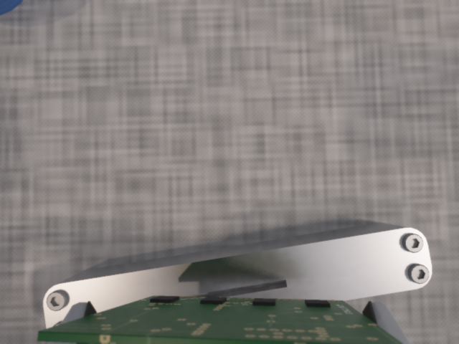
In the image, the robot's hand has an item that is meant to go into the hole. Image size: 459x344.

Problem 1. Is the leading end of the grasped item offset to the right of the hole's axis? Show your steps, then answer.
Leading end at [245, 300], hole at [203, 296]
Gap along the axis ≈ 17.4 mm
Pushed straight in, it lands at [243, 286]
Its miss has a component of 39.6 px right
Scale that way ≈ 2.81 px/mm
Offset = 39.6 / 2.81 = 14.1 mm
Final answer: yes
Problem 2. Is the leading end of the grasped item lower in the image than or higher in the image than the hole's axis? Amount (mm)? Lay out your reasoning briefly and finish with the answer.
Leading end at [245, 300], hole at [203, 296]
Gap along the axis ≈ 17.4 mm
Pushed straight in, it lands at [243, 286]
Its miss has a component of 10.1 px toward the top of the picture
Scale that way ≈ 2.86 px/mm
Offset = 10.1 / 2.86 = 3.5 mm
Final answer: higher, 3.5 mm
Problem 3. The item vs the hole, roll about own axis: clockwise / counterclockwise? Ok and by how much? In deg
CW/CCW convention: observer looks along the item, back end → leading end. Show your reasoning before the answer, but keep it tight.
Across its leading end, its midline runs from [156, 298] to [339, 302]
Matched to the hole, that would run from [156, 313] to [337, 287]
So it's rolled about 9° clockwise
Final answer: clockwise, 9°
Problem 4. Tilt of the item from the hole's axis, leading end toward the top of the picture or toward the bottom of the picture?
down
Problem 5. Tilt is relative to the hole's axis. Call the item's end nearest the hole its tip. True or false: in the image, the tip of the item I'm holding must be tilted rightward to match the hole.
False
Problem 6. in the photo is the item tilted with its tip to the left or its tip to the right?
right
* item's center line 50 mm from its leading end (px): [220, 331]
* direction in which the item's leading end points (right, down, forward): [0.13, 0.21, 0.97]
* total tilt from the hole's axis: 12°
